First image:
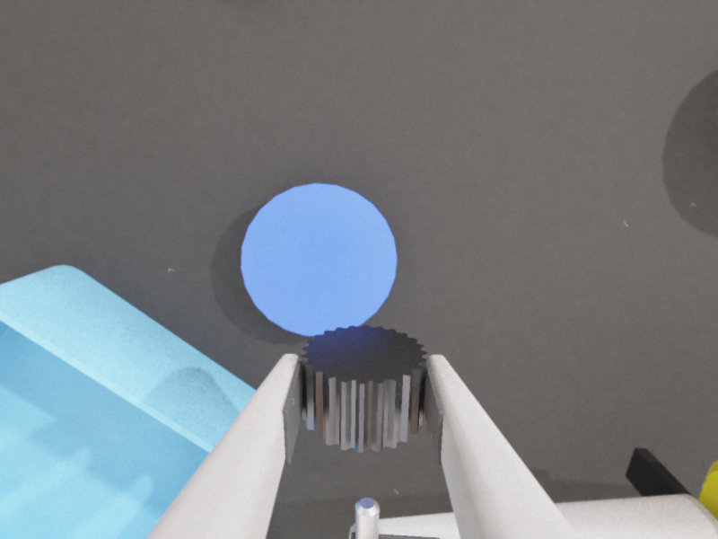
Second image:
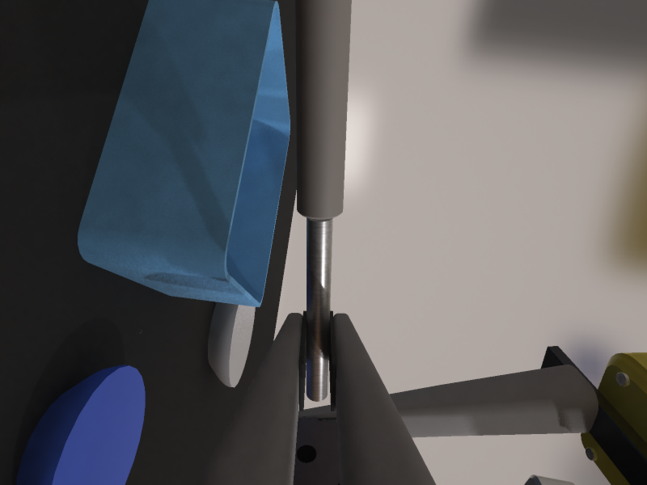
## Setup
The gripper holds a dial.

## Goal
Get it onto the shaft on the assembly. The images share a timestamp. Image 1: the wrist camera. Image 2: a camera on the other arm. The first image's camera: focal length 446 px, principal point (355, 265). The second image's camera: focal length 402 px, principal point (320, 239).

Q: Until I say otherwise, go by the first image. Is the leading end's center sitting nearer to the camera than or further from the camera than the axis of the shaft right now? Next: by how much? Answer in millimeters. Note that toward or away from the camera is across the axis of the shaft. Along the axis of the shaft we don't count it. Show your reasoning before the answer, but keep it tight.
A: The first image: leading end at (363, 411), shaft at (367, 503)
The second image: leading end at (306, 453), shaft at (316, 396)
Let g be the gap along the axis, d the offset away from the first image's camera, and s the offset to the right in the first image
s ≈ -1.3 mm
In the first image it looks 20.7 mm out along the axis: 0.72 g + 0.7 d = 20.7
In the second image it looks -3.1 mm across the axis (right is positive): -1.0 d + 0.07 s = -3.1
Solving: g = 25.8 mm, d = 3.0 mm
Answer: 3.0 mm further
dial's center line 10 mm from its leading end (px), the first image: (363, 376)
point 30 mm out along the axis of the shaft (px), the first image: (368, 404)
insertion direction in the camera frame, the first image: [0.00, 0.96, 0.28]
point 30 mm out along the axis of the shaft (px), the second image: (315, 465)
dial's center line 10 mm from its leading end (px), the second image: (306, 474)
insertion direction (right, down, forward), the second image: [0.02, -0.91, -0.41]
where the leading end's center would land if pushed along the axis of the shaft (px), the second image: (306, 393)
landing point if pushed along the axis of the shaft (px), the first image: (362, 494)
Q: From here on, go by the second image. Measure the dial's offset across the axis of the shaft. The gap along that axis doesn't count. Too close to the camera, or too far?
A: Too far.
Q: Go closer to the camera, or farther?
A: Closer.
